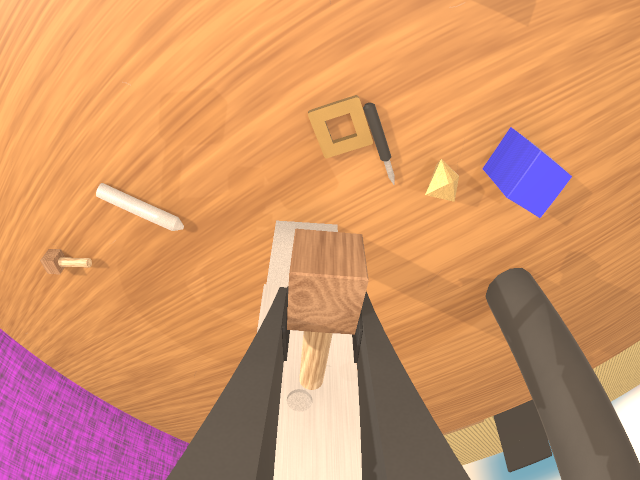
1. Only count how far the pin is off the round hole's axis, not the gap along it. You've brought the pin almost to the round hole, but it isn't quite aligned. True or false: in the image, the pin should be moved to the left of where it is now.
True
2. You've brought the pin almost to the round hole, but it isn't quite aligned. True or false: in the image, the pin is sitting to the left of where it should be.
False
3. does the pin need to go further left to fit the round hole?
yes
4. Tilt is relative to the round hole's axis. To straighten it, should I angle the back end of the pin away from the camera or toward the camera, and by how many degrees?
Toward the camera, 2 degrees
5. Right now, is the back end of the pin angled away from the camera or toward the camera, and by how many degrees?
Away from the camera, 2 degrees
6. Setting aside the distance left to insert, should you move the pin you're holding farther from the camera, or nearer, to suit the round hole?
Nearer
